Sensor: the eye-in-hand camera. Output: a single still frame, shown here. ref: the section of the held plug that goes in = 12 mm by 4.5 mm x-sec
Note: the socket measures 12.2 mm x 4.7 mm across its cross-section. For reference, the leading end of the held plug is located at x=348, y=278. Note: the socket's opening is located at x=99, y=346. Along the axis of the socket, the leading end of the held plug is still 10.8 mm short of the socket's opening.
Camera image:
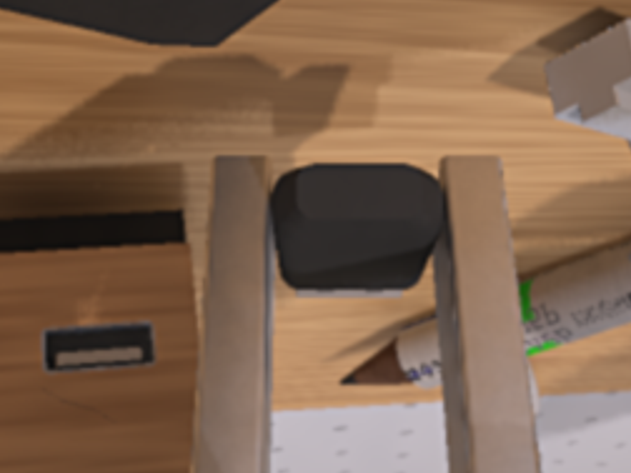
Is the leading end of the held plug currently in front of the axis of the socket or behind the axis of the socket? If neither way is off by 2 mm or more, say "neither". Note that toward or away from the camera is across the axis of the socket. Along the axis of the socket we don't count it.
behind
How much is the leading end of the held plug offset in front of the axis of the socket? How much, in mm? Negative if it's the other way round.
-15
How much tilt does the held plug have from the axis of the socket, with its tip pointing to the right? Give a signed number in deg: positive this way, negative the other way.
7
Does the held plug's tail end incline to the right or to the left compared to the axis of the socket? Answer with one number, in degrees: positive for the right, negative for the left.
-7
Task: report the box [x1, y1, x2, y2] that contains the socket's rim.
[44, 323, 153, 371]
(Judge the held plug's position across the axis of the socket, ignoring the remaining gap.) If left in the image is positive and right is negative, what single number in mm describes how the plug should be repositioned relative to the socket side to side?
+24 mm
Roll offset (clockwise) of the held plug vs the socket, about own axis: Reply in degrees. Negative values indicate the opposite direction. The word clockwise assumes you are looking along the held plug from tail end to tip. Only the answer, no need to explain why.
6
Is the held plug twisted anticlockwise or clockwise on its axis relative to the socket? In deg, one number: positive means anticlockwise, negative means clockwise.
-6
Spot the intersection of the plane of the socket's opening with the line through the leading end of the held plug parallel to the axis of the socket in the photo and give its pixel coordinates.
x=330, y=306
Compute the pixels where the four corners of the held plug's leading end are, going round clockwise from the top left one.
x=295, y=259, x=401, y=258, x=401, y=298, x=295, y=298
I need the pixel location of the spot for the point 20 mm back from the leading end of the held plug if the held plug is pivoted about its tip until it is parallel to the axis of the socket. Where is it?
x=388, y=215
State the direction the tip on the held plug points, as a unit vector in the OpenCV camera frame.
[0.00, 0.28, 0.96]
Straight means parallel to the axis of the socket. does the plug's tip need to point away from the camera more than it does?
no
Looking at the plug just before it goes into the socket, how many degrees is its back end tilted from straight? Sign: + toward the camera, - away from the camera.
+11°
